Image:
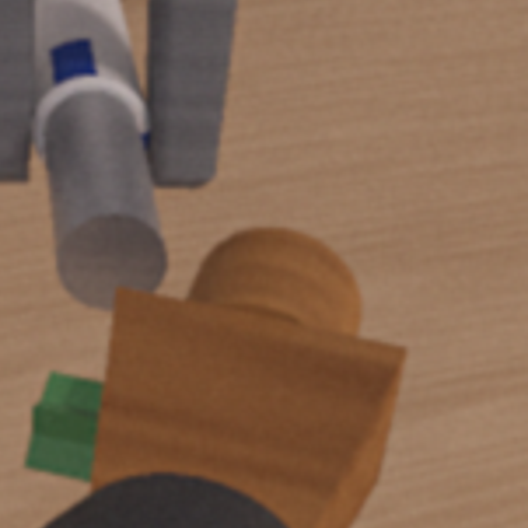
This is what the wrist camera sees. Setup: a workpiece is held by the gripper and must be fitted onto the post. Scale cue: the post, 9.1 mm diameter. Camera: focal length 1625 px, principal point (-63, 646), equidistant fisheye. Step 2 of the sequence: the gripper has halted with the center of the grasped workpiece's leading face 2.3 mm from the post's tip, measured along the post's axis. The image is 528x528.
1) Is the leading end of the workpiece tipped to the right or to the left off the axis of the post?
right
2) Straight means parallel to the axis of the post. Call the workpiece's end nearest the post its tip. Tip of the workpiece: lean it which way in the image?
Left
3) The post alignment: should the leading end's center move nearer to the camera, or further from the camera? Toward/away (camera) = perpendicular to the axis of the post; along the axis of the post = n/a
nearer
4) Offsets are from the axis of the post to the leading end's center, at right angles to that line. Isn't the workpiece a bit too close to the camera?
No
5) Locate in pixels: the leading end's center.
(277, 301)
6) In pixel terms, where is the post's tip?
(112, 263)
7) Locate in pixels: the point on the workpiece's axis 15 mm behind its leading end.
(245, 399)
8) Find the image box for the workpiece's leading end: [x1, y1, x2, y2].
[194, 225, 362, 373]
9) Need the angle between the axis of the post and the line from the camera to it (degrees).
30
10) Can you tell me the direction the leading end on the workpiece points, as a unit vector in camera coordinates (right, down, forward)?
[0.32, -0.65, 0.68]
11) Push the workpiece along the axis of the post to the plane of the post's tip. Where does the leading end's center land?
(273, 287)
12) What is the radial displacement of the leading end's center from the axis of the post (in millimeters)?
13.7
